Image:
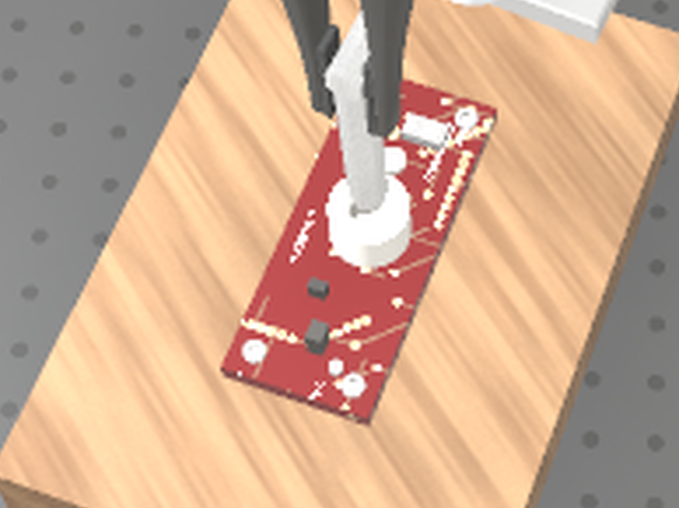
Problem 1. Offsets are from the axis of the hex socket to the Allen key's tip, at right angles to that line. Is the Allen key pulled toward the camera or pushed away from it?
pushed
